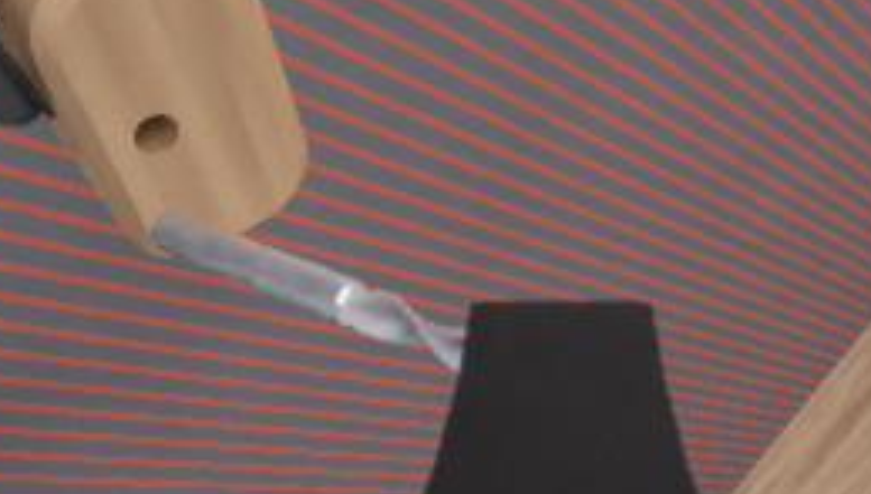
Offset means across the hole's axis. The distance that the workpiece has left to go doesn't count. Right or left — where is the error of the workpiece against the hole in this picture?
Left

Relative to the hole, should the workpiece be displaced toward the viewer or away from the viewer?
Toward the viewer

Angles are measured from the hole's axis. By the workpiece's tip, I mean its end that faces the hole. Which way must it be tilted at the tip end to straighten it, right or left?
right

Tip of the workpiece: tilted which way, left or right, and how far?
22° to the left
